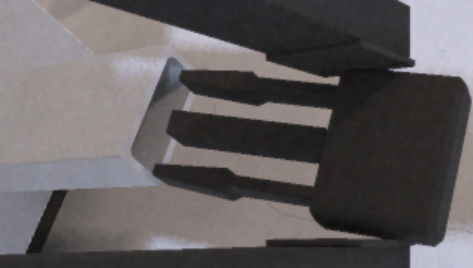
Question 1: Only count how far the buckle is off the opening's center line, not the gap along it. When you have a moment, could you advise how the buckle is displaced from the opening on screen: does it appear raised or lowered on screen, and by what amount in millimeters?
Lowered, 2.4 mm
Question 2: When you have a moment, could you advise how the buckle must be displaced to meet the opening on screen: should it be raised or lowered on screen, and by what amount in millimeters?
Raised, 2.4 mm
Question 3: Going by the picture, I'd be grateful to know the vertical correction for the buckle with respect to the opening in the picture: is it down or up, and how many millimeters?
Up, 2.4 mm
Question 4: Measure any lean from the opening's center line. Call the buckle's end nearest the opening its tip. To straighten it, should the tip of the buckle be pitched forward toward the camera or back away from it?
The tip should be pitched back away from the camera.
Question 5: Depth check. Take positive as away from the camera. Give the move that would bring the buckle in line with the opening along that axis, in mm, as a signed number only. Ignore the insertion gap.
+10.5
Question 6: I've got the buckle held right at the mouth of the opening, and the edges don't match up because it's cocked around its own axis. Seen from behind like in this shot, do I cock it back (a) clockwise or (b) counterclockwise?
a
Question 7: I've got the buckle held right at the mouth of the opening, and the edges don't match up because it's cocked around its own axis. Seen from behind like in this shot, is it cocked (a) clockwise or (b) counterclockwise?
b
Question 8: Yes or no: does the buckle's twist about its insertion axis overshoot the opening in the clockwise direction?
No
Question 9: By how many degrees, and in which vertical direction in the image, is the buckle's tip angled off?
11° up
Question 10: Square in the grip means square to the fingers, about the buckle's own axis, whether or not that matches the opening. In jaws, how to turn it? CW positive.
-15°
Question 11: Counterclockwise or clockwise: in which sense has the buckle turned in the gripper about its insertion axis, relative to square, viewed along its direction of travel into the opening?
Clockwise
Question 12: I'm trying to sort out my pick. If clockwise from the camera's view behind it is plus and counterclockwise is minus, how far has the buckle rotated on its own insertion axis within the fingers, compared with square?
15°
